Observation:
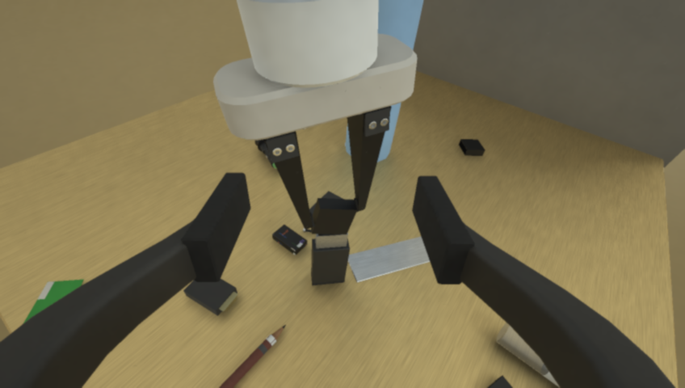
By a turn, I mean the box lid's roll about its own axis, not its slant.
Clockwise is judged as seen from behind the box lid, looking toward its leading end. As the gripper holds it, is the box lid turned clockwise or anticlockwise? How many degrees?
10 degrees clockwise
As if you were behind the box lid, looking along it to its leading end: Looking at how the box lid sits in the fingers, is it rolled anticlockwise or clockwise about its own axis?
Clockwise
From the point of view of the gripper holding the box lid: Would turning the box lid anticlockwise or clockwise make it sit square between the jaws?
Anticlockwise
